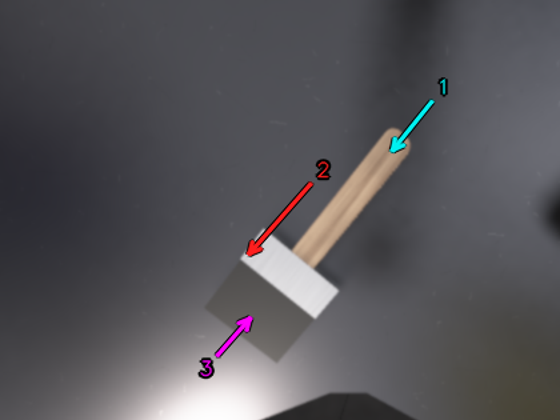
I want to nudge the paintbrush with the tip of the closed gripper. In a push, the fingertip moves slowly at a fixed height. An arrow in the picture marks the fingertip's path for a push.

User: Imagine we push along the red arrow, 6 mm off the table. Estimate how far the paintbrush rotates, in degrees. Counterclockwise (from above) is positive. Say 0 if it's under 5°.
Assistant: 23
